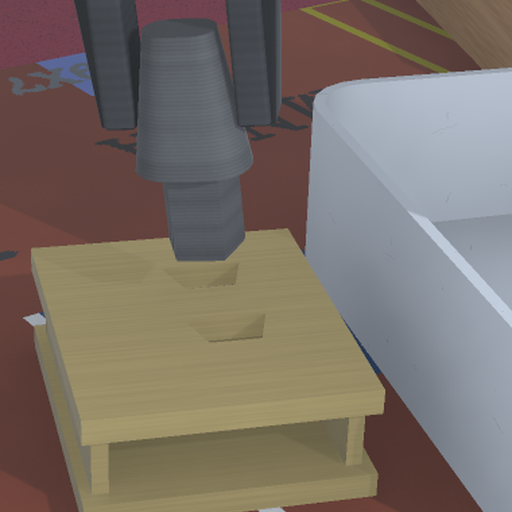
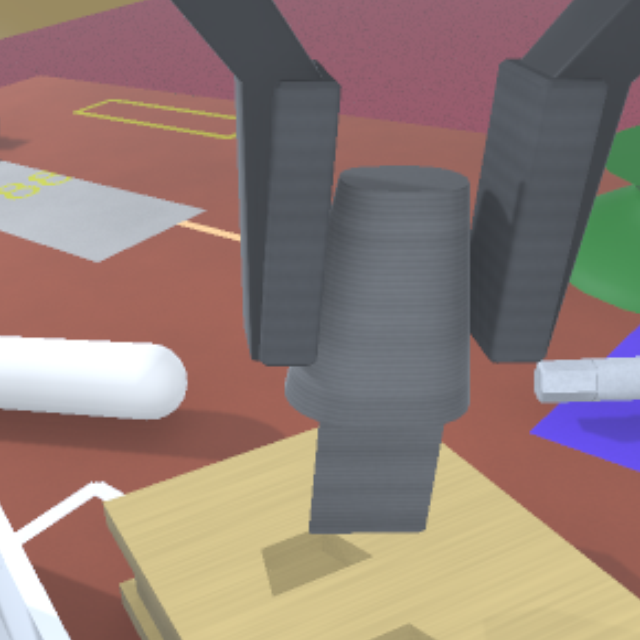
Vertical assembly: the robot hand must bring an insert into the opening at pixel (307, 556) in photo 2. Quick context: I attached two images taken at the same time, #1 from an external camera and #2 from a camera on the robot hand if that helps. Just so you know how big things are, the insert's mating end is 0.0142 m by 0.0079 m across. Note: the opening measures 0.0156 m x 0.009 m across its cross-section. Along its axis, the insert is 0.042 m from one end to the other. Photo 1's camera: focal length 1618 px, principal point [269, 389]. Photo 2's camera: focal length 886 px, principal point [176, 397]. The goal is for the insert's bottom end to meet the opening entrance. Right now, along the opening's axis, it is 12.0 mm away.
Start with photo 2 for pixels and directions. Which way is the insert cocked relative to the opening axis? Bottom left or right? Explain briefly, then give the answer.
Bottom at [359, 514]
30 mm back along its center line: [388, 291]
If it were straight, that would be at [359, 297]
The difference has a component of 30.3 px right
At about 9.55 px/mm, that's 30.3 / 9.55 = 3.2 mm
Its back end leans asin(3.2 / 30) = 6° that way, so its bottom points left
So: left

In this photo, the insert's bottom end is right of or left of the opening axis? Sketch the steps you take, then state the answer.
Bottom at [359, 514], opening at [307, 556]
Gap along the axis ≈ 12.0 mm
Pushed straight in, it lands at [359, 584]
Its miss has a component of 51.8 px right
Scale that way ≈ 7.52 px/mm
Offset = 51.8 / 7.52 = 6.9 mm
So: right

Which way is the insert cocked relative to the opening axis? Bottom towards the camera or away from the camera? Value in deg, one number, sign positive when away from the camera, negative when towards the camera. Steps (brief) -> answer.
Bottom at [359, 514]
30 mm back along its center line: [388, 291]
If it were straight, that would be at [359, 297]
The difference has a component of 6.9 px away from the camera
At about 4.19 px/mm, that's 6.9 / 4.19 = 1.6 mm
Its back end leans asin(1.6 / 30) = 3° that way, so its bottom points towards the camera
So: -3

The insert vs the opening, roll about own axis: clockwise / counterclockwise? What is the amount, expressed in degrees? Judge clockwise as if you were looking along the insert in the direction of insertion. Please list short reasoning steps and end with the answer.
Across its bottom, its midline runs from [307, 514] to [412, 513]
Matched to the opening, that would run from [313, 526] to [404, 501]
So it's rolled about 21° clockwise
So: clockwise, 21°

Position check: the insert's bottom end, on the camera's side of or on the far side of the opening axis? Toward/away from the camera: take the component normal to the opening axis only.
camera's side

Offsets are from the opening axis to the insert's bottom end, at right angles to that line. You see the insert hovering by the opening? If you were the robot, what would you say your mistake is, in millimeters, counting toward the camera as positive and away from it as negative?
+5.2 mm
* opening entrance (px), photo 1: [230, 328]
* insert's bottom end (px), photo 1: [204, 251]
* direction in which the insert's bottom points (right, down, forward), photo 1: [0.08, 0.84, 0.54]
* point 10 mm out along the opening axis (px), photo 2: [304, 500]
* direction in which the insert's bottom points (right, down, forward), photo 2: [0.00, 0.87, 0.50]
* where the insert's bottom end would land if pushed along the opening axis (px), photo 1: [203, 309]
